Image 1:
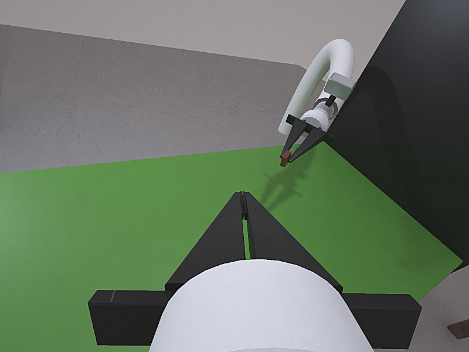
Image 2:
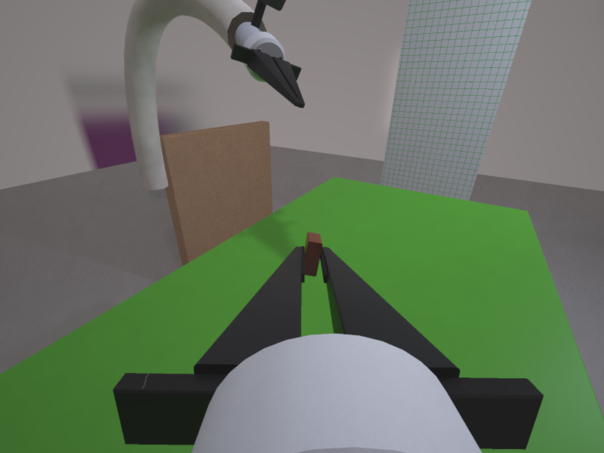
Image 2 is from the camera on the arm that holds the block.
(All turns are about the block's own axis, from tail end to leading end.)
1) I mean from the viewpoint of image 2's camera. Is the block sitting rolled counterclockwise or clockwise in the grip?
clockwise

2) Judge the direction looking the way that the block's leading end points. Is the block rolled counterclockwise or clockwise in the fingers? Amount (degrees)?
9 deg clockwise

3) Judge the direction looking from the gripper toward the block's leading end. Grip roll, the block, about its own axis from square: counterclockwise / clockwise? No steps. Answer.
clockwise

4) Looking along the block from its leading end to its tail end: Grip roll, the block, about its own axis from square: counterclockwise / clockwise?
counterclockwise

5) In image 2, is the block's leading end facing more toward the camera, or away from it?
away
